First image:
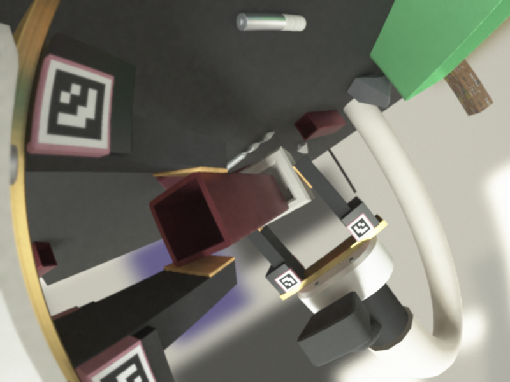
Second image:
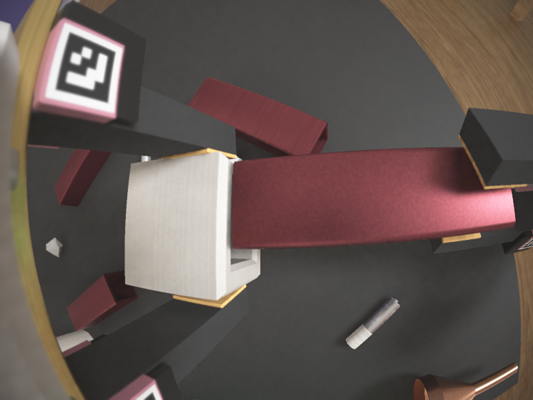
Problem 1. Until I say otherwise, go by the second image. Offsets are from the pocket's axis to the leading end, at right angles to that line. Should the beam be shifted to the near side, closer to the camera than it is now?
No
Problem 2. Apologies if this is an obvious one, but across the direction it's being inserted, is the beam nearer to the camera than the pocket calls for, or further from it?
nearer
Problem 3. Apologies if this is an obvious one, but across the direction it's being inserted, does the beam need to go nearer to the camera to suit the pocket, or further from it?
further
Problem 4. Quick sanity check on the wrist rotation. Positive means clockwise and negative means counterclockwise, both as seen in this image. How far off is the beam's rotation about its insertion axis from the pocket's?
2.4°
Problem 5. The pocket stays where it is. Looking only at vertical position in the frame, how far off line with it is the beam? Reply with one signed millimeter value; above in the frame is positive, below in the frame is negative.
+6 mm
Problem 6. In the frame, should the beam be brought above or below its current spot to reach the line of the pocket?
Below
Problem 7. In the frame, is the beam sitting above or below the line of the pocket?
Above
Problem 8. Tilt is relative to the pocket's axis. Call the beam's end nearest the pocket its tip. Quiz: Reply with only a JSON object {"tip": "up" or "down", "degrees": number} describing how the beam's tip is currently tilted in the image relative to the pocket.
{"tip": "down", "degrees": 1.7}
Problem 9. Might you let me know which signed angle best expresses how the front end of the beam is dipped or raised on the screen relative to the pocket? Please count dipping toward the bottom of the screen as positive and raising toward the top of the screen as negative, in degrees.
+1.7°
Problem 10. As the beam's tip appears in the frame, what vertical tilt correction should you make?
Tip tilted up
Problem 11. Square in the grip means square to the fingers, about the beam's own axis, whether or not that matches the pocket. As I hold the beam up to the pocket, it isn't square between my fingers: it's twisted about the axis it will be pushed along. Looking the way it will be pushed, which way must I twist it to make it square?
Clockwise
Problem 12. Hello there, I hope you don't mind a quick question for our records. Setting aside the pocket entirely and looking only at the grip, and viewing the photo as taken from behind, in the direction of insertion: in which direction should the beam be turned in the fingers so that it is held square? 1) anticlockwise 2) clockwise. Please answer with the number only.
2
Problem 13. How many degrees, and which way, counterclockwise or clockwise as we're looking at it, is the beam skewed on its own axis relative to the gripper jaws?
23.1 degrees counterclockwise
